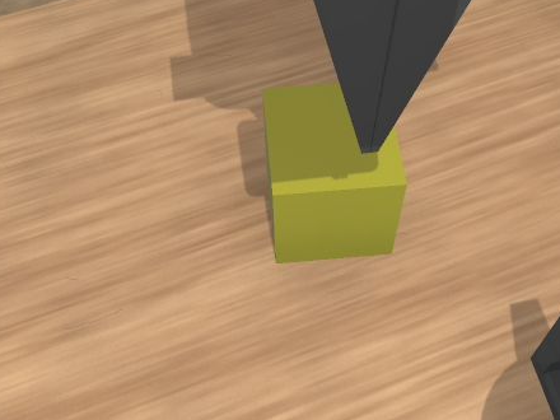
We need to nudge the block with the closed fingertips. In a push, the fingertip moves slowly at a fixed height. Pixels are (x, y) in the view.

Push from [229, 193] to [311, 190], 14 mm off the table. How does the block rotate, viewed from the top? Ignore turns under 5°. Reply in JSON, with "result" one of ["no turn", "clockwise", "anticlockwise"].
{"result": "no turn"}
